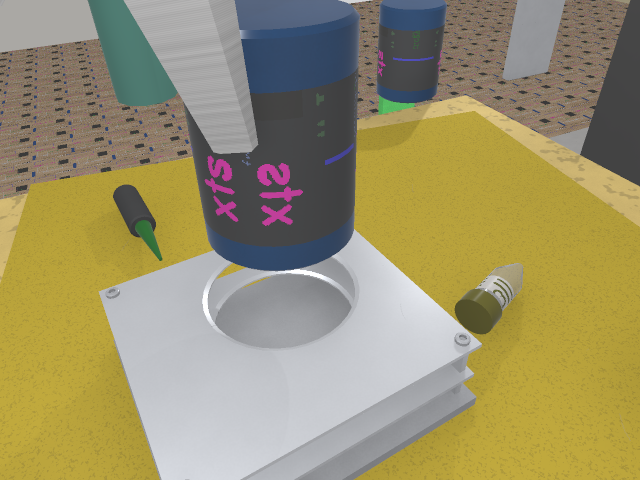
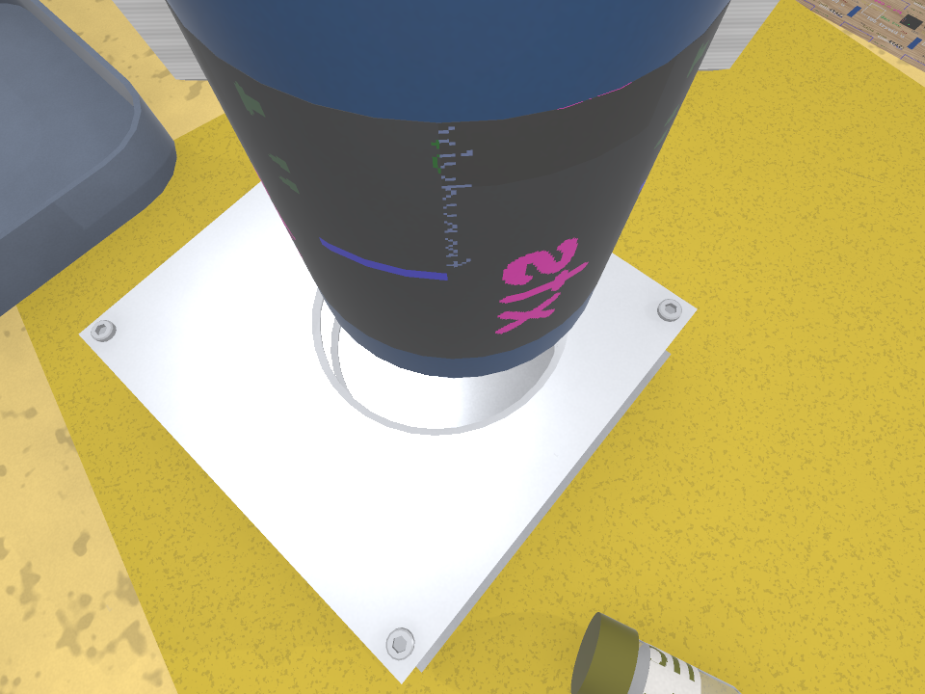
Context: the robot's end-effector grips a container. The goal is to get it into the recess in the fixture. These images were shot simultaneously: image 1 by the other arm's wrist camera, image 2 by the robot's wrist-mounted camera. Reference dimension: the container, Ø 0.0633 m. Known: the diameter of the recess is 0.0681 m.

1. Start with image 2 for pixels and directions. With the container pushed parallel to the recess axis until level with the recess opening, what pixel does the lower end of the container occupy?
x=464, y=306

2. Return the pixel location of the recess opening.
x=439, y=307

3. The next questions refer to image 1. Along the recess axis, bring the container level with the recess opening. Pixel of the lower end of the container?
x=286, y=279

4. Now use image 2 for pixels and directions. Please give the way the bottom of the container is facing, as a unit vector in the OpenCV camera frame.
[0.00, 0.38, 0.92]

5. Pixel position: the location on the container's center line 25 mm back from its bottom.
x=455, y=175

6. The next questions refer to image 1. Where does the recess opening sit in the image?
x=281, y=289

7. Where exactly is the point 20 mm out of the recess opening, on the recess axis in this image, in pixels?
x=277, y=256

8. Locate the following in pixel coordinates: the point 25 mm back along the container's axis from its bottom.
x=277, y=177

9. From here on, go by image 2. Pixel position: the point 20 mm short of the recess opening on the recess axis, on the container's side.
x=432, y=271

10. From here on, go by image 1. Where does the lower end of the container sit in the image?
x=281, y=228

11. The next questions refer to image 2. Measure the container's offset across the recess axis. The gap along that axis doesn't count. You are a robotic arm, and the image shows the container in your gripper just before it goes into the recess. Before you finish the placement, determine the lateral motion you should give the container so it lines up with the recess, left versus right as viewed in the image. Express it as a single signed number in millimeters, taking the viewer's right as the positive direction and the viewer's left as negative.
-6.8 mm

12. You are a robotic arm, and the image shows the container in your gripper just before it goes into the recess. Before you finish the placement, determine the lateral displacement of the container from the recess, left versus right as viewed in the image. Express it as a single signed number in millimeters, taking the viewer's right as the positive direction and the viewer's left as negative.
+6.8 mm

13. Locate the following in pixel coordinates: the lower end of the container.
x=457, y=248

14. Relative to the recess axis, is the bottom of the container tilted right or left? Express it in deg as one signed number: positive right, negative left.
-3

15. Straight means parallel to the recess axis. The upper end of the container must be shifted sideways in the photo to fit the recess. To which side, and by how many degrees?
Left, 3°

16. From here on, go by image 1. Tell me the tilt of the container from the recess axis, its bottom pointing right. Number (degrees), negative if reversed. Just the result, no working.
-1
